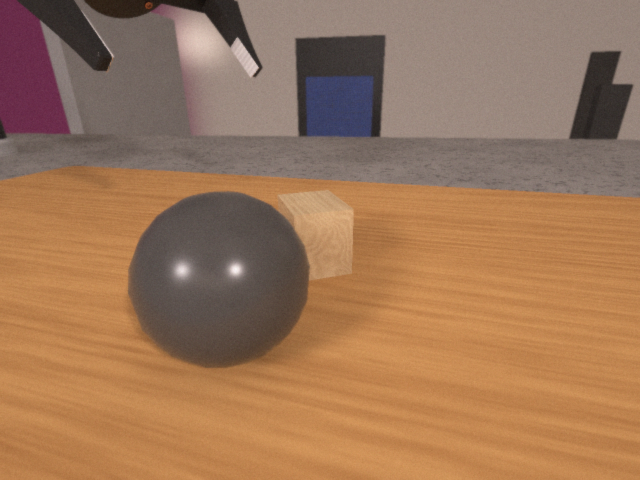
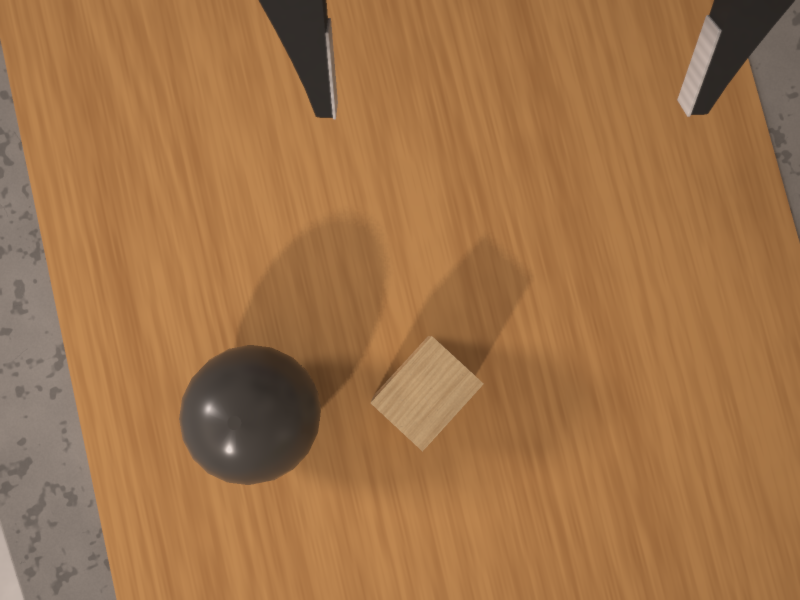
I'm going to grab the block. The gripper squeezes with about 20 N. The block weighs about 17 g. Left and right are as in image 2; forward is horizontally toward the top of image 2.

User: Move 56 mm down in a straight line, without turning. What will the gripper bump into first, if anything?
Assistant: Nothing
